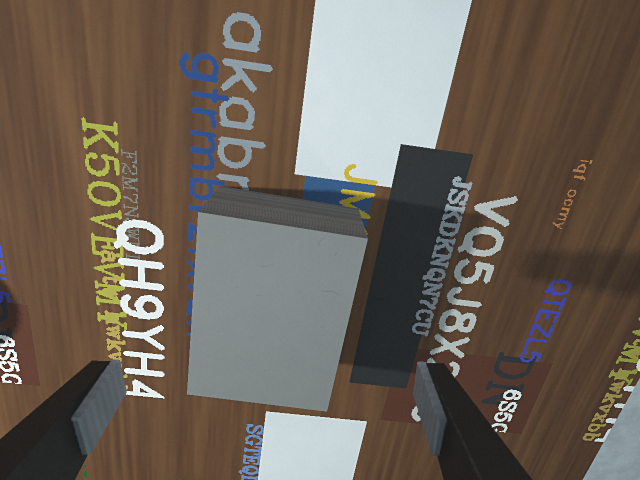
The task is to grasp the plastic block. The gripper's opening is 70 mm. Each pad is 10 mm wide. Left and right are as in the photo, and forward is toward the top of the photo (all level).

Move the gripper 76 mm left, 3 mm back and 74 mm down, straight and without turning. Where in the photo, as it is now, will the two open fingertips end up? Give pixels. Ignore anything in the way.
[17, 256] and [189, 258]

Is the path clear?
No

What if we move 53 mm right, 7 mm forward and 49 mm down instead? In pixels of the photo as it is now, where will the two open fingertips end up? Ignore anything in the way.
[336, 259] and [537, 262]

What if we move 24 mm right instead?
[222, 374] and [511, 376]
